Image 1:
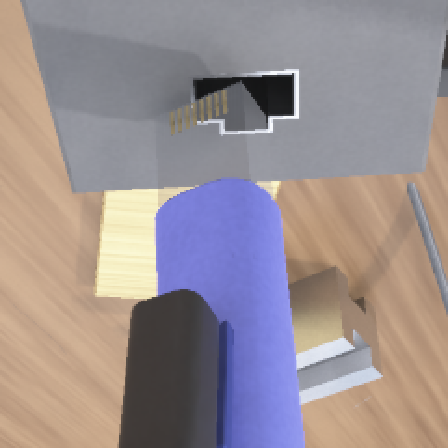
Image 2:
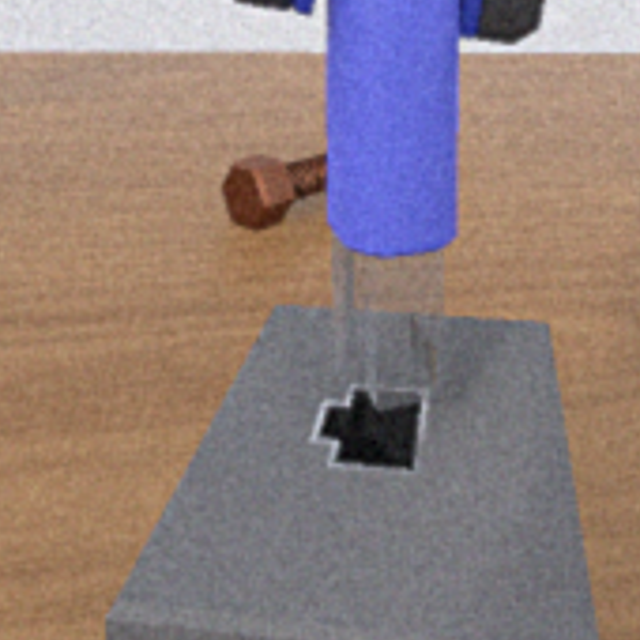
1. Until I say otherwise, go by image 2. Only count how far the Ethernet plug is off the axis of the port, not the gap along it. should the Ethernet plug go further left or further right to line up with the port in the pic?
further left

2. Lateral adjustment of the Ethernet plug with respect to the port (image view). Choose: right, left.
Left

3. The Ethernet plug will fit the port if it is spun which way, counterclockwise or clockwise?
clockwise

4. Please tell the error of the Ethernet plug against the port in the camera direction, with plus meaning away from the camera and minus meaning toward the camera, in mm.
+4 mm

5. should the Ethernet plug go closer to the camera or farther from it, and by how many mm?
closer to the camera, 4 mm

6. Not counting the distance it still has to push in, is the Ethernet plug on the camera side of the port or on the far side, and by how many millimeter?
On the far side, 4 mm.
